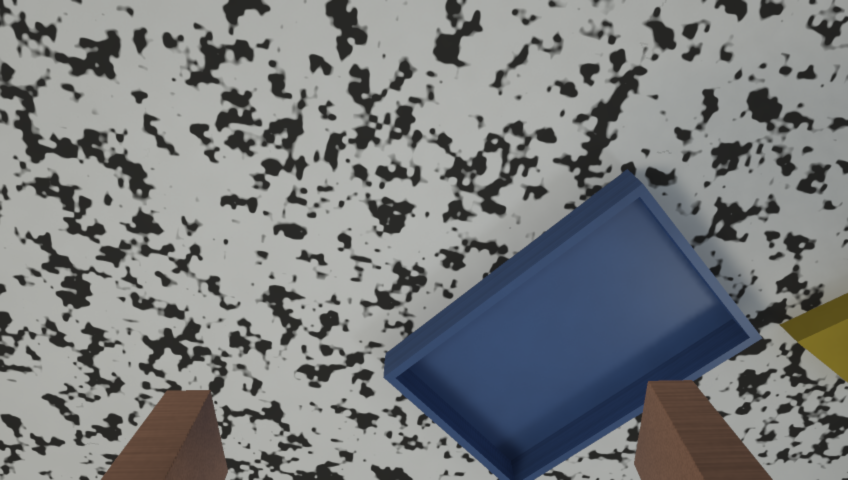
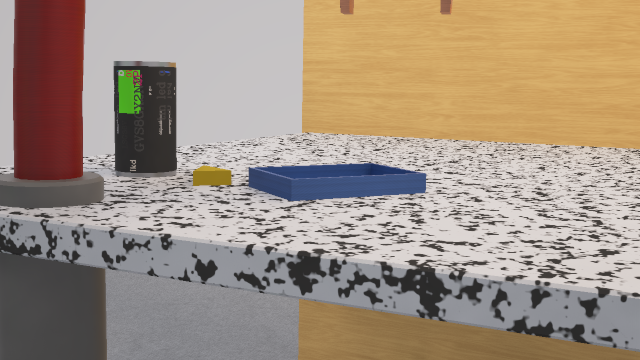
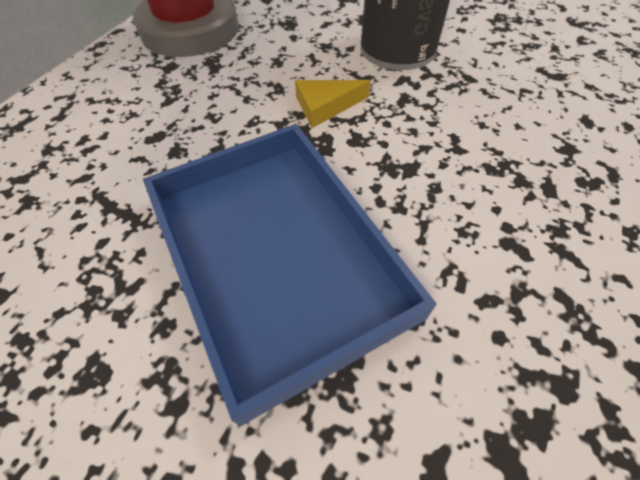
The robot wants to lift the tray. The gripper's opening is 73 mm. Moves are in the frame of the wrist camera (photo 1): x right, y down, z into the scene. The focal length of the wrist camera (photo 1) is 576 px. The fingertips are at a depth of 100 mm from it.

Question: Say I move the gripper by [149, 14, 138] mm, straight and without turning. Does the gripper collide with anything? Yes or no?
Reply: No
